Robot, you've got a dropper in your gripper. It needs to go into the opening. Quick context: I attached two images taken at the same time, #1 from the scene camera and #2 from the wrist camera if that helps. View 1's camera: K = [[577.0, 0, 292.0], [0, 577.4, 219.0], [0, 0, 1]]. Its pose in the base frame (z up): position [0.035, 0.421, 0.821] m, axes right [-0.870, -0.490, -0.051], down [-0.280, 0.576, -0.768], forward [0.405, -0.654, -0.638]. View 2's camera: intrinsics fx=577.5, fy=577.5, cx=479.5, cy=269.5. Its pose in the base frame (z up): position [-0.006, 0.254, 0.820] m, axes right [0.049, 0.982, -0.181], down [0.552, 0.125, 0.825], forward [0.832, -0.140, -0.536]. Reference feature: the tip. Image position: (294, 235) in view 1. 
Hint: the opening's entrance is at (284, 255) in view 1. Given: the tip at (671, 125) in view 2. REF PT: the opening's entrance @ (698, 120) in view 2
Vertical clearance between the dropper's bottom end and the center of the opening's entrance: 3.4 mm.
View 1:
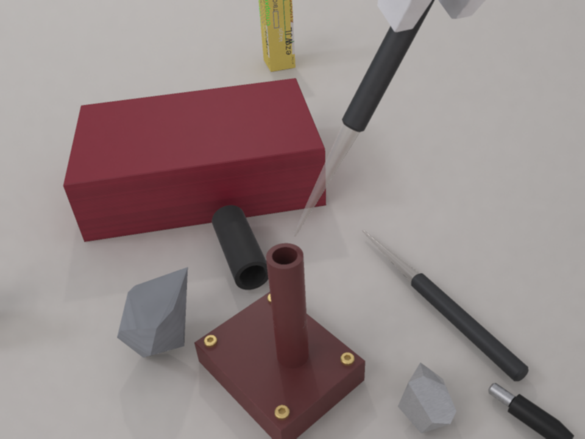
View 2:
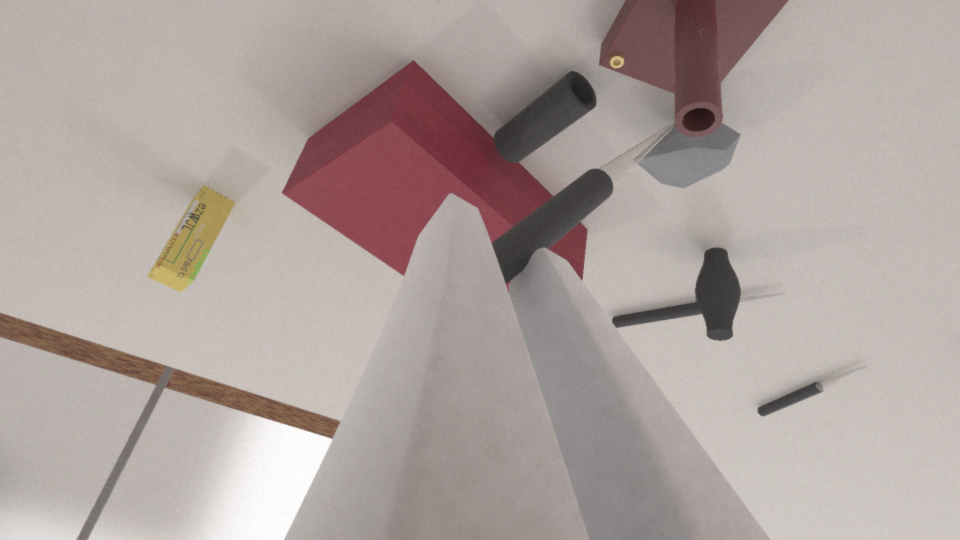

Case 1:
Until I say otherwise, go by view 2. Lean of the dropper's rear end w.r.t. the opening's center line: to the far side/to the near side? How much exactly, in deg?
25° to the near side

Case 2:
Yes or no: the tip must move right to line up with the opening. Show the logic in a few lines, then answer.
Tip at (671, 125), opening at (698, 120)
Gap along the axis ≈ 3.4 mm
Pushed straight in, it lands at (671, 118)
Its miss has a component of 27.1 px left
Scale that way ≈ 3.41 px/mm
Offset = 27.1 / 3.41 = 7.9 mm
So: Yes

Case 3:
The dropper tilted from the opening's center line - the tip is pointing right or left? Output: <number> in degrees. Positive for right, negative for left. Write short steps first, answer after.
Tip at (671, 125)
50 mm back along its center line: (592, 188)
If it were straight, that would be at (670, 256)
The difference has a component of 73.0 px left
At about 3.96 px/mm, that's 73.0 / 3.96 = 18.4 mm
Its rear end leans asin(18.4 / 50) = 22° that way, so its tip points right
So: 22
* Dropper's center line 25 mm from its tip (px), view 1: (324, 179)
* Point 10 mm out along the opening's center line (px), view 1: (283, 235)
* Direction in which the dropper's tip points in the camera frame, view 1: [-0.43, 0.83, 0.36]
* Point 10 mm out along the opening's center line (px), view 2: (699, 142)
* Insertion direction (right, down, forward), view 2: [0.18, -0.82, 0.54]
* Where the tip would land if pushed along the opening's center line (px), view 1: (294, 242)

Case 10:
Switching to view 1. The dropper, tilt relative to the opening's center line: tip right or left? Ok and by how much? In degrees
29° left

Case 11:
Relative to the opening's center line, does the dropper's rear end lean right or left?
Right
